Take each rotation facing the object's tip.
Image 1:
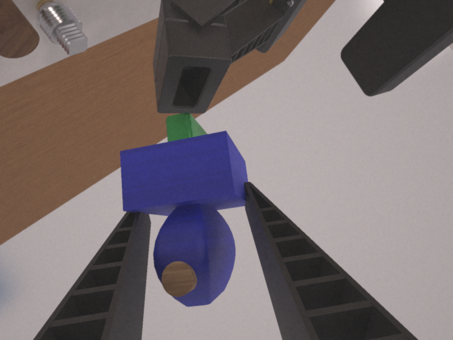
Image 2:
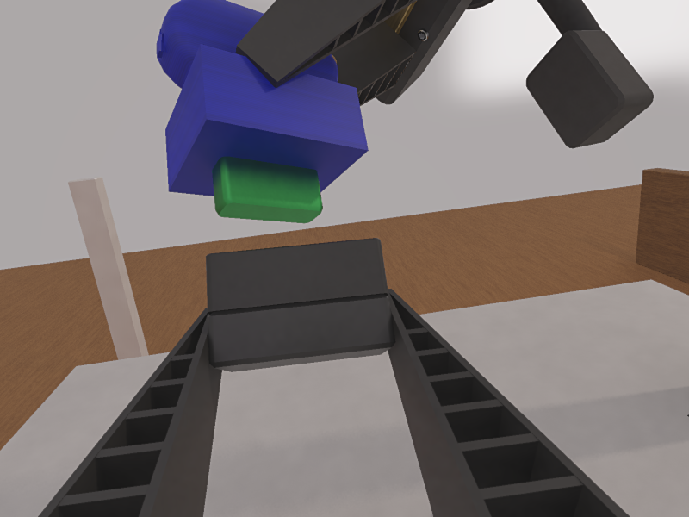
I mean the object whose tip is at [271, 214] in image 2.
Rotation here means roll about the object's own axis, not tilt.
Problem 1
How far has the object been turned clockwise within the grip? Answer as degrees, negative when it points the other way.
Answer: +15
